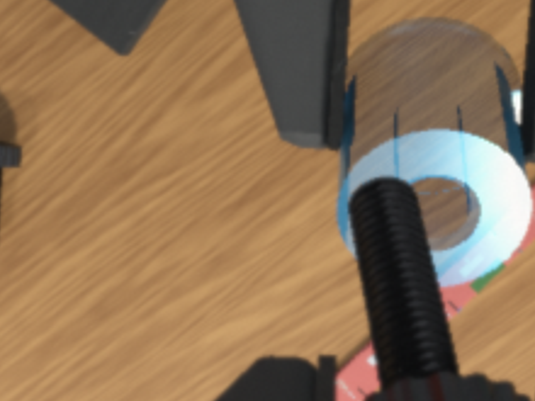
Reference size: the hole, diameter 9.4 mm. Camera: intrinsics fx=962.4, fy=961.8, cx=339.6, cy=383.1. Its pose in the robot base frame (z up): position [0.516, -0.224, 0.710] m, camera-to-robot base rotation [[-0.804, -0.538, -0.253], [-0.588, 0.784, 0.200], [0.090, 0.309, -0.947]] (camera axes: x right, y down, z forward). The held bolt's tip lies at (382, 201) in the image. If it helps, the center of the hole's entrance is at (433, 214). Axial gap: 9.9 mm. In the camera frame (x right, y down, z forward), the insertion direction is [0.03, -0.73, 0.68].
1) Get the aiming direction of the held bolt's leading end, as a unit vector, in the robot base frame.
[0.38, -0.44, -0.81]
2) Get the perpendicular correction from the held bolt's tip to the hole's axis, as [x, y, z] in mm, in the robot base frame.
[-10.4, 2.4, -3.6]
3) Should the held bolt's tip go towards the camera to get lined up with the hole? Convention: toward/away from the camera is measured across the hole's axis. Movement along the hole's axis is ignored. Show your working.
Leading end at (382, 201), hole at (433, 214)
Gap along the axis ≈ 9.9 mm
Pushed straight in, it lands at (381, 150)
Its miss has a component of 66.3 px towards the camera
Scale that way ≈ 6.91 px/mm
Offset = 66.3 / 6.91 = 9.6 mm
=> No
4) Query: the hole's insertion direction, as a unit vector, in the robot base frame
[0.20, -0.45, -0.87]
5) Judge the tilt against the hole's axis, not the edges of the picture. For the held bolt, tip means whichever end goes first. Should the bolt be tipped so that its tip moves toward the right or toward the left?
Its tip should move toward the right.
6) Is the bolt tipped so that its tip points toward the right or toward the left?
Its tip points toward the left.
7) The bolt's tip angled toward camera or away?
toward
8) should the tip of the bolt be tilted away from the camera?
yes
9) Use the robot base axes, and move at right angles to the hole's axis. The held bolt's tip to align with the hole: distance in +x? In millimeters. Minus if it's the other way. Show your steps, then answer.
Move right ≈ 5.9 mm, along [-0.76, -0.63, 0.15]
Move away from the camera ≈ 9.6 mm, along [-0.62, 0.63, -0.47]
x: 5.9 × -0.76 + 9.6 × -0.62 = -10.4 mm
=> -10.4
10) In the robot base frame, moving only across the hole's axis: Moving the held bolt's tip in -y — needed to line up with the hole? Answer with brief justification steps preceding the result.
Move right ≈ 5.9 mm, along [-0.76, -0.63, 0.15]
Move away from the camera ≈ 9.6 mm, along [-0.62, 0.63, -0.47]
y: 5.9 × -0.63 + 9.6 × 0.63 = 2.3 mm
=> No
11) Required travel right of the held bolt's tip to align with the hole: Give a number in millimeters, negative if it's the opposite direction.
+5.9
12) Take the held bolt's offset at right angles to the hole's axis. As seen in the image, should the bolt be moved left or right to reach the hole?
Right
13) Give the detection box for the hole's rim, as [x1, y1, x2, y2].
[395, 183, 471, 244]
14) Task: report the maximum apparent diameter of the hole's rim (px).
76
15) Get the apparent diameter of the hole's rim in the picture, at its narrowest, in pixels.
61
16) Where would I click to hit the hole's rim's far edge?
(433, 244)
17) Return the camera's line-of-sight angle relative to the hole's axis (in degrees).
37
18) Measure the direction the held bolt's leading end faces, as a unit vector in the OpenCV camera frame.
[-0.12, -0.80, 0.58]
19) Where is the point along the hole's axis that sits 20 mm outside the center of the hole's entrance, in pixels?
(440, 325)
